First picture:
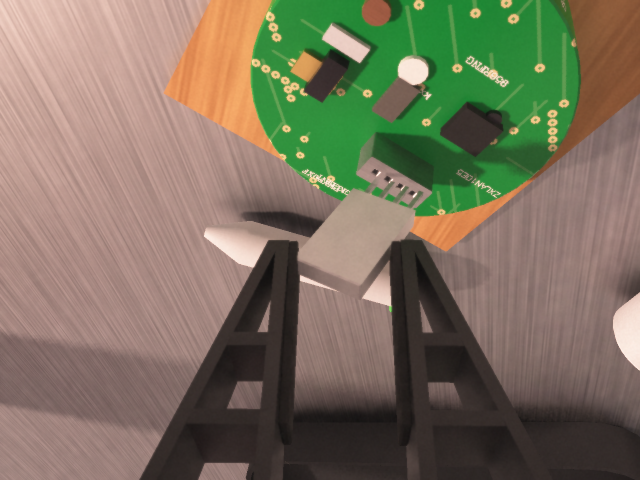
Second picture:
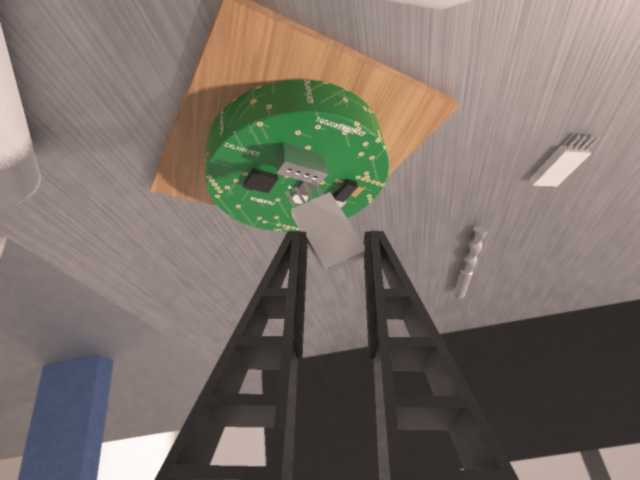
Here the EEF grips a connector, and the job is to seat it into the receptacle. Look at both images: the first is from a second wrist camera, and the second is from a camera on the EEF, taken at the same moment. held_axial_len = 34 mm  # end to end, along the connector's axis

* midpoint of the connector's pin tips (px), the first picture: (399, 185)
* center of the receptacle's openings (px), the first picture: (394, 183)
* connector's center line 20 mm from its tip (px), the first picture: (358, 237)
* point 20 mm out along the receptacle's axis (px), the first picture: (386, 245)
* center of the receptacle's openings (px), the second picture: (302, 173)
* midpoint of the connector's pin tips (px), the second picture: (300, 186)
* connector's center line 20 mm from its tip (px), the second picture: (326, 229)
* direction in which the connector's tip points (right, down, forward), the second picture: [-0.46, -0.78, 0.42]
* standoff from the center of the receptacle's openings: 3 mm
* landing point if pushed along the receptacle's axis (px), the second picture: (299, 178)
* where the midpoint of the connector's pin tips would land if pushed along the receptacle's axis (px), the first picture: (401, 175)

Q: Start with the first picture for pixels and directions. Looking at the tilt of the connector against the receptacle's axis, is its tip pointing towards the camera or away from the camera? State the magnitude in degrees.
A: 3° away

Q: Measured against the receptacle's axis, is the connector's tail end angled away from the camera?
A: no

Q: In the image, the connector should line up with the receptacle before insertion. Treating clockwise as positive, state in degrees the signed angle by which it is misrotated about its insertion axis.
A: -32°

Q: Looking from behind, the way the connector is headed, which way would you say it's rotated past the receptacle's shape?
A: Counterclockwise.

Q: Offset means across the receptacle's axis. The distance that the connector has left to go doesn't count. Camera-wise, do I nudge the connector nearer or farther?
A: farther
